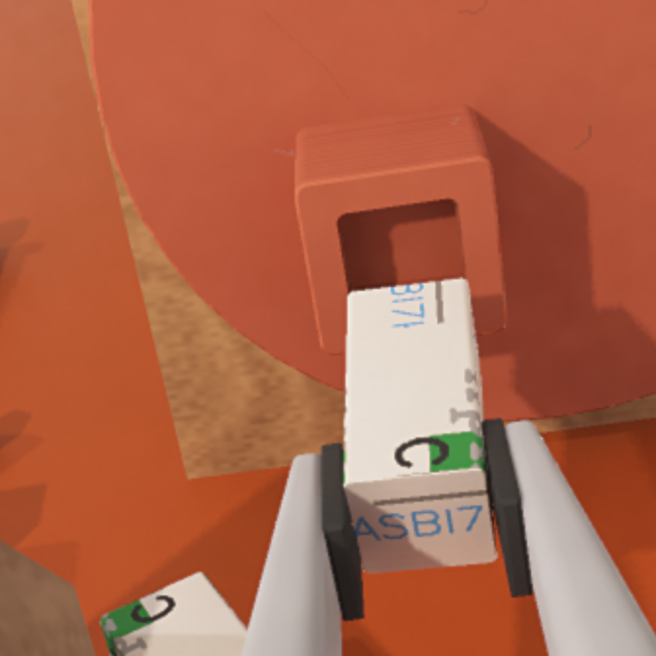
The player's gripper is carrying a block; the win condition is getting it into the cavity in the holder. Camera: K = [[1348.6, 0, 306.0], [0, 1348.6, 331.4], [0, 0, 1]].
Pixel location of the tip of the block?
(414, 330)
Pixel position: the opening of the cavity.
(403, 261)
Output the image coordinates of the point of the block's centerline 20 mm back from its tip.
(418, 444)
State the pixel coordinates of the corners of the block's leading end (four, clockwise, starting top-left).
(346, 291), (467, 277), (480, 368), (365, 380)
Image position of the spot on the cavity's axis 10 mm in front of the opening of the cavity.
(408, 295)
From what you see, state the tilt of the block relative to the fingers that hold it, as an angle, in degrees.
11.6
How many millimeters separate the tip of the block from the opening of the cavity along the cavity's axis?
11.0 mm
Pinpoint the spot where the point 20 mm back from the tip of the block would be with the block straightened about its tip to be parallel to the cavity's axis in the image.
(427, 416)
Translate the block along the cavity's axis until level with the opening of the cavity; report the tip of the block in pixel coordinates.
(409, 291)
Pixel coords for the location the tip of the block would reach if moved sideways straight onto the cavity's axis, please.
(409, 299)
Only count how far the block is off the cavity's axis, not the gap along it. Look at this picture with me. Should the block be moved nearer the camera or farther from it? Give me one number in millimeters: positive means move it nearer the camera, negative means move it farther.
+4.4 mm
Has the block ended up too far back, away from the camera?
Yes
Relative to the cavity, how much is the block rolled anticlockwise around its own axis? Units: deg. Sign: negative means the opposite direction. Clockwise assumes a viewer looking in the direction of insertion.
1.4
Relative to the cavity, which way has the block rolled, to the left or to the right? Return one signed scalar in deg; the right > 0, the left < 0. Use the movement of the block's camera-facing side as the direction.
-1.4
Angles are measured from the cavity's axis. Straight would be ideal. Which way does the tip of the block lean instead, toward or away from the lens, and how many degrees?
Toward the lens, 11.0°
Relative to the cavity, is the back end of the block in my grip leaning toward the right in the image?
No
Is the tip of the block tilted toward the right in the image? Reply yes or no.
yes
